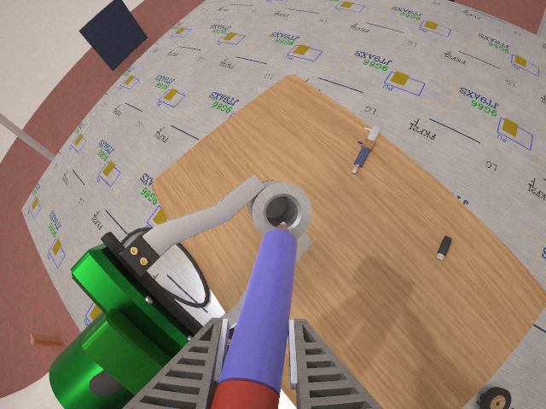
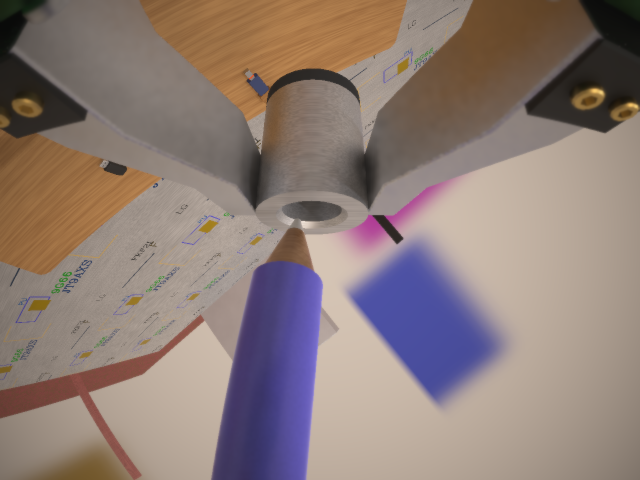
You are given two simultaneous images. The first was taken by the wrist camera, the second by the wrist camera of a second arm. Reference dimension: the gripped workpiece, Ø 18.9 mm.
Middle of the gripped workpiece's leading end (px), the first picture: [283, 223]
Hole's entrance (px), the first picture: [282, 213]
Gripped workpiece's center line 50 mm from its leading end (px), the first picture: [272, 276]
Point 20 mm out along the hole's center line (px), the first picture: [289, 218]
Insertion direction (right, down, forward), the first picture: [-0.14, -0.11, 0.98]
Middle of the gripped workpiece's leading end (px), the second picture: [297, 220]
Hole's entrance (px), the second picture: [311, 216]
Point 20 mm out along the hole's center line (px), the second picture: [311, 276]
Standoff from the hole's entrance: 3 mm
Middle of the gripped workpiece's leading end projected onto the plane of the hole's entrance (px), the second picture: [297, 211]
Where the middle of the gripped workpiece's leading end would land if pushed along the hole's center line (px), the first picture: [282, 222]
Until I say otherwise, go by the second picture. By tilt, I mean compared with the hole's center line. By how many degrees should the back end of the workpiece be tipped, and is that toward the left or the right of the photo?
5°, toward the right.
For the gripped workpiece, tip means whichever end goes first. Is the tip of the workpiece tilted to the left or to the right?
The tip is tilted to the right.
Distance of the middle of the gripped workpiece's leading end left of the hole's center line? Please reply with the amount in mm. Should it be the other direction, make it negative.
5
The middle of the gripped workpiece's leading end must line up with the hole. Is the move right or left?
Right
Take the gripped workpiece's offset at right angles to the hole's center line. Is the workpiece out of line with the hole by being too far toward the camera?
Yes
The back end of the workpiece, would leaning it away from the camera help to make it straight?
Yes
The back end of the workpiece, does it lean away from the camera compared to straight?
No
